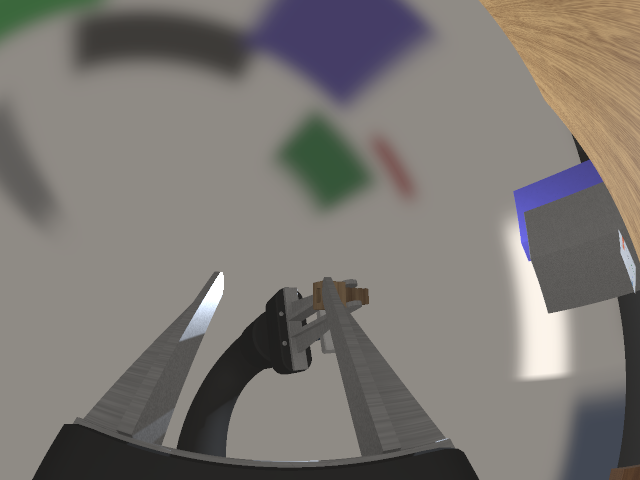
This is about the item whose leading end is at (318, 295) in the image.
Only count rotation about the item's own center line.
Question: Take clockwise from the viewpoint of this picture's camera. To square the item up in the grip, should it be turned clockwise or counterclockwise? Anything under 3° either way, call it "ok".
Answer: counterclockwise

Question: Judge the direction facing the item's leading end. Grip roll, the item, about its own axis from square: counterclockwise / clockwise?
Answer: clockwise

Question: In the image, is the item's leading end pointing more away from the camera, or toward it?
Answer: toward
